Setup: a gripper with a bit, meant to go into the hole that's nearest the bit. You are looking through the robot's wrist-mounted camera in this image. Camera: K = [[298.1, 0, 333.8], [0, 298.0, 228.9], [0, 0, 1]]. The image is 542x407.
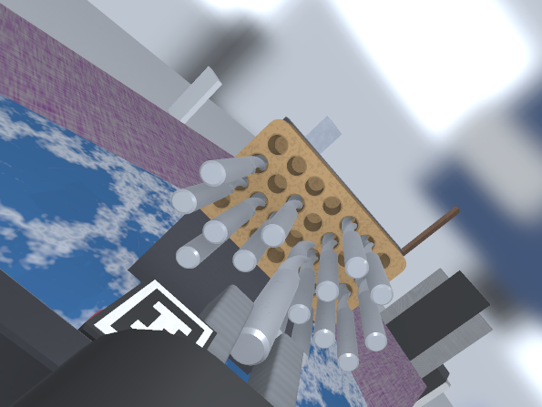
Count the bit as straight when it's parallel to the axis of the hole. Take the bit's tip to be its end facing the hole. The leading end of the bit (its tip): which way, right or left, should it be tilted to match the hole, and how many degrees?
Left, 4°
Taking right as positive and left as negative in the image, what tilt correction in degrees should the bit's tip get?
-4°
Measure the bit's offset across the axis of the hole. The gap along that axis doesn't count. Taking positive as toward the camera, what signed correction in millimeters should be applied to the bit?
+4 mm
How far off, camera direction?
4 mm too far from the camera.
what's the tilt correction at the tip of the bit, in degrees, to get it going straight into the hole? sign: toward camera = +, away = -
+3°
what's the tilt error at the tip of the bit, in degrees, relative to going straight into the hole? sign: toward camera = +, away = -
-3°
